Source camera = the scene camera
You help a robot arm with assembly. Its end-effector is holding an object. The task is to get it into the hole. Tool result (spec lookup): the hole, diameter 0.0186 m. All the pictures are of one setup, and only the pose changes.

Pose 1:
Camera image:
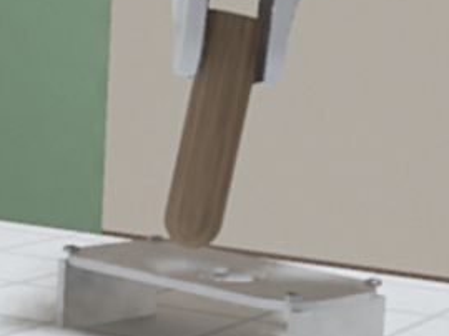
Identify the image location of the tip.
[187, 247]

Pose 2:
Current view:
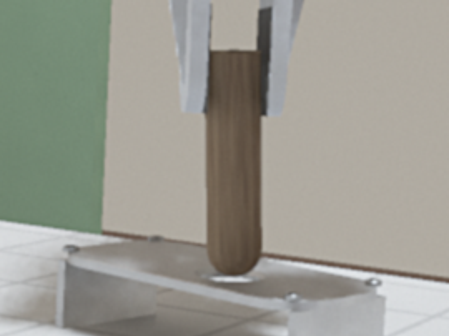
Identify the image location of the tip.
[234, 276]

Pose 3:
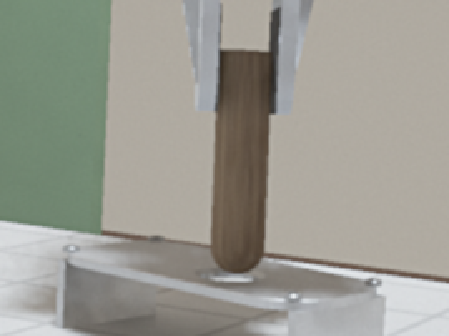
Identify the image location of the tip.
[236, 273]

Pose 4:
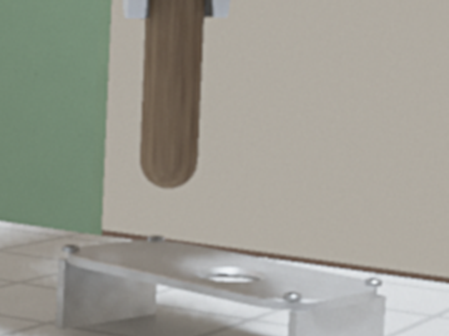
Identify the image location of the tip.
[167, 188]

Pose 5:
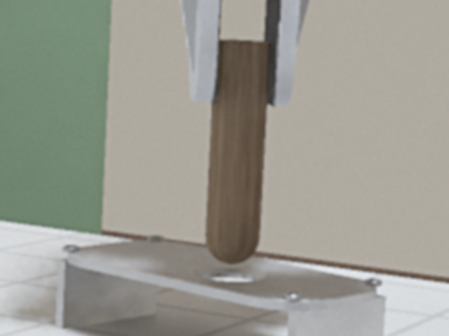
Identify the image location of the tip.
[231, 263]

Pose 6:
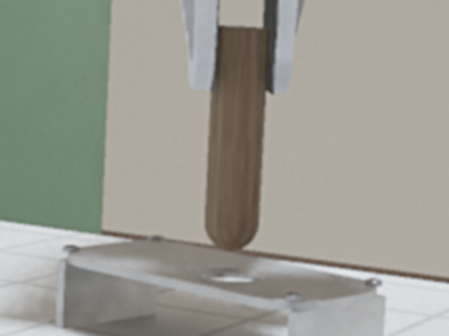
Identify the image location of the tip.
[230, 249]

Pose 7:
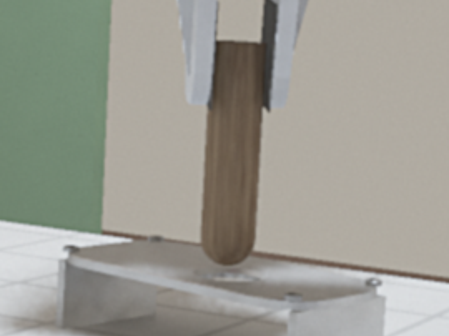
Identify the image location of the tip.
[226, 265]

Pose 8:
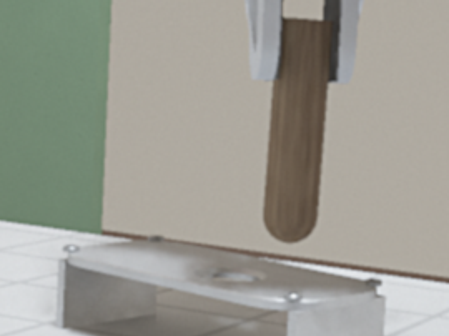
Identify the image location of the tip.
[288, 242]
